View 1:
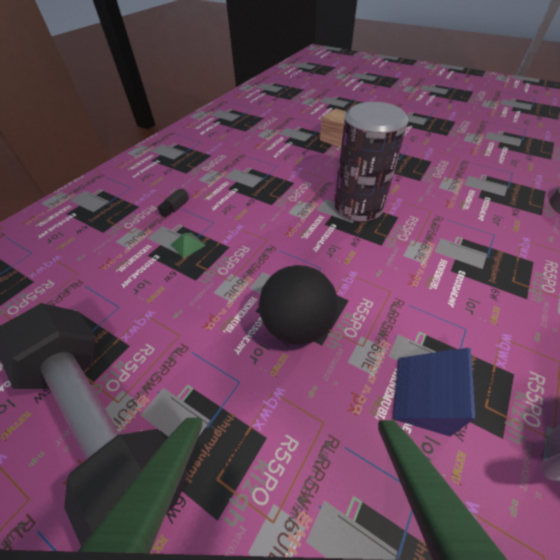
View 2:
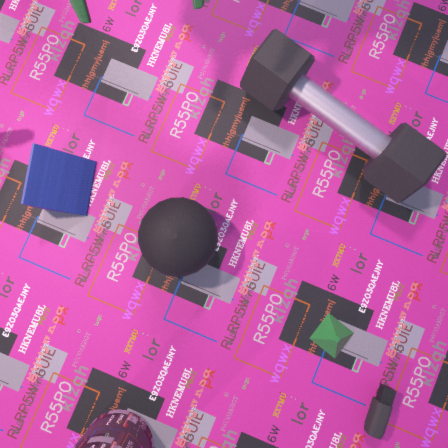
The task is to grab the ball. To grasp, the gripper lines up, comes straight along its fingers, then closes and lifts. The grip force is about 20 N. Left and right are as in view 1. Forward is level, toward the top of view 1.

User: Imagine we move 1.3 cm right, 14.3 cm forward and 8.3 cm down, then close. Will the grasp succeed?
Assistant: No.

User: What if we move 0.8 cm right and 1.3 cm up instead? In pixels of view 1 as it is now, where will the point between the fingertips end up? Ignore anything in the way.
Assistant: (313, 412)

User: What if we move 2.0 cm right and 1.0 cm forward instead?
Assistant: (340, 398)

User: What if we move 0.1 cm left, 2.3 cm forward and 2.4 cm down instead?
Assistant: (287, 388)

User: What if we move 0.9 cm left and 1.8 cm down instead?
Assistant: (266, 437)

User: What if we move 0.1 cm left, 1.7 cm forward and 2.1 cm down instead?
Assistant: (286, 398)

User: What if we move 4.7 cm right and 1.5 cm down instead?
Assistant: (405, 434)

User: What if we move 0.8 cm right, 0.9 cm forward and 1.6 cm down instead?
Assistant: (306, 414)

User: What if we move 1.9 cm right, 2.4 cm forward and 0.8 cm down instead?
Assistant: (332, 373)
